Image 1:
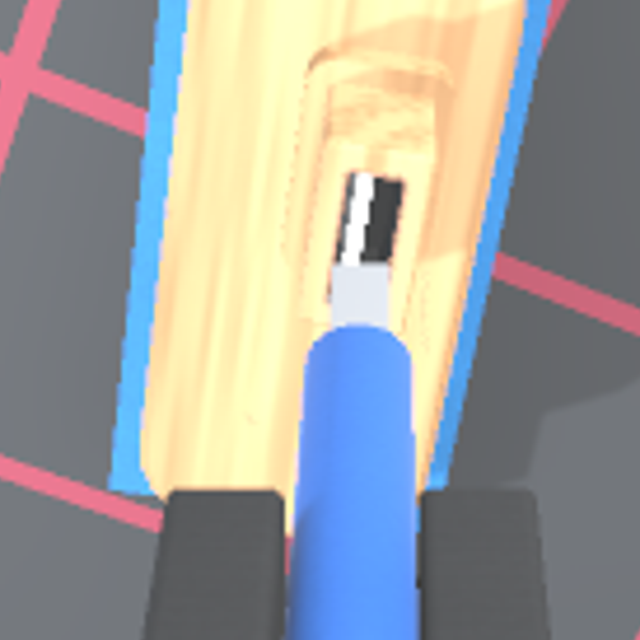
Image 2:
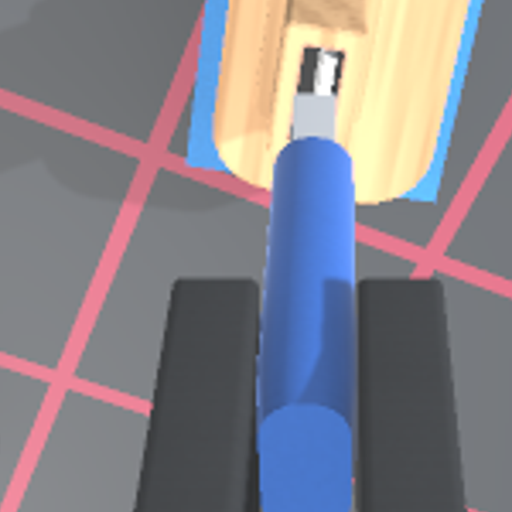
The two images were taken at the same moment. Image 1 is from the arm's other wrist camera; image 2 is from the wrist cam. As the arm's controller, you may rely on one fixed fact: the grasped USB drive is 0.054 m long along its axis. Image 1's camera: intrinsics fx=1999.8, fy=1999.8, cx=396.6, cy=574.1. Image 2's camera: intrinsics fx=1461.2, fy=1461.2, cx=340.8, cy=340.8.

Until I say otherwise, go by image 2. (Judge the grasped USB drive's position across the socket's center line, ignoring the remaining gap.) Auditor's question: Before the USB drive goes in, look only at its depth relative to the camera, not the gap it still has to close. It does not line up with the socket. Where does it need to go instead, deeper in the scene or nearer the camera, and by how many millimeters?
Deeper in the scene, 1 mm

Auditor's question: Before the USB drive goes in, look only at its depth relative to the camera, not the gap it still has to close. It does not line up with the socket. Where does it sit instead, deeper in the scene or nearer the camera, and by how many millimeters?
Nearer the camera, 1 mm

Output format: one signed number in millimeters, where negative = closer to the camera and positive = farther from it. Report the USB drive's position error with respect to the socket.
-1

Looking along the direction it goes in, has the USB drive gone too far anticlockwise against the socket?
Yes

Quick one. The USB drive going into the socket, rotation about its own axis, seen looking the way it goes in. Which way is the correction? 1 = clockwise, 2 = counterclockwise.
1

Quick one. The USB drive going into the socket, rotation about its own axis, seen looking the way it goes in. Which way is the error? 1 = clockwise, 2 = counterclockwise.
2
